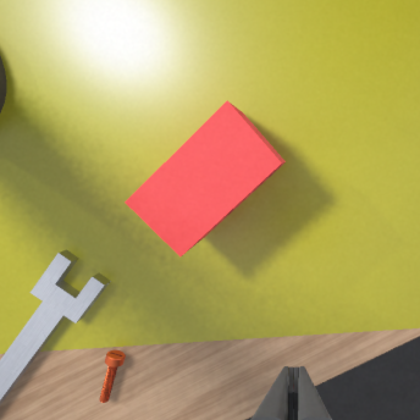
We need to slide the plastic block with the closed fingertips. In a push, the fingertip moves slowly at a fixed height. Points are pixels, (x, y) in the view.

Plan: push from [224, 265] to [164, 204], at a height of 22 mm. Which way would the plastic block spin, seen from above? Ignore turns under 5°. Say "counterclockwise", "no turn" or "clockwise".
clockwise
